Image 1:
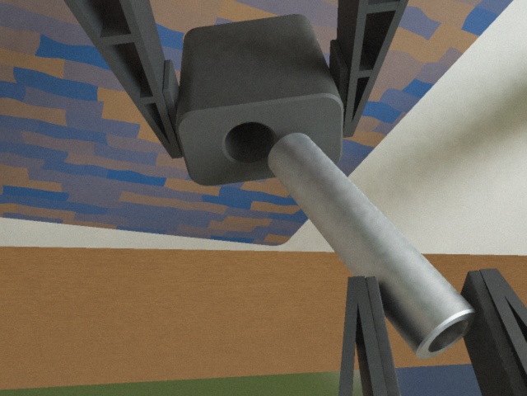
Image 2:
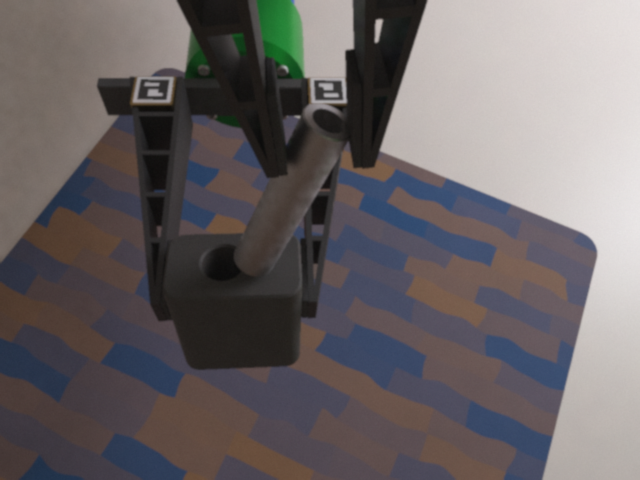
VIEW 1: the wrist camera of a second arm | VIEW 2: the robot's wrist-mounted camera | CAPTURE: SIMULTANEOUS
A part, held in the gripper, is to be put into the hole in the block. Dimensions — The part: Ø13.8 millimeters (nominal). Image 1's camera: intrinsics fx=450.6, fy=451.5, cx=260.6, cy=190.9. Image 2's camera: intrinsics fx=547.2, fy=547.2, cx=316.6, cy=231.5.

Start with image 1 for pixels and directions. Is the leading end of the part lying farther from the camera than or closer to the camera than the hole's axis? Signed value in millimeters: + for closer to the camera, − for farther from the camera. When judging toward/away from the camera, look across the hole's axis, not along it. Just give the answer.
-2.3
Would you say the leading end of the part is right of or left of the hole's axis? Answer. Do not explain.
right
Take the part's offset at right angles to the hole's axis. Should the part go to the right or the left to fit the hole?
It should go to the left.
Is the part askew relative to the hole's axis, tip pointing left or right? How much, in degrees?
left, 21 deg
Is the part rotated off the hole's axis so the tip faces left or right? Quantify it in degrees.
left, 21 deg
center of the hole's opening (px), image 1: (250, 144)
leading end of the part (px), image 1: (290, 154)
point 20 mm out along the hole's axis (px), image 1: (255, 194)
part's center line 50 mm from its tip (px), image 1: (406, 288)
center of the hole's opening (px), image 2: (222, 262)
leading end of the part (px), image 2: (254, 259)
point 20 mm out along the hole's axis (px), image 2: (216, 224)
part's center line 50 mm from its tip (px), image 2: (311, 153)
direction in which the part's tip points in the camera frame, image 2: [-0.39, 0.60, 0.70]
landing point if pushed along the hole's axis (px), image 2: (254, 266)
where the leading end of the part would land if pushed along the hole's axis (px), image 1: (288, 145)
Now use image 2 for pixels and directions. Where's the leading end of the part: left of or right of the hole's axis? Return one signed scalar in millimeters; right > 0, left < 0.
10.4
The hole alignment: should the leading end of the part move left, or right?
left
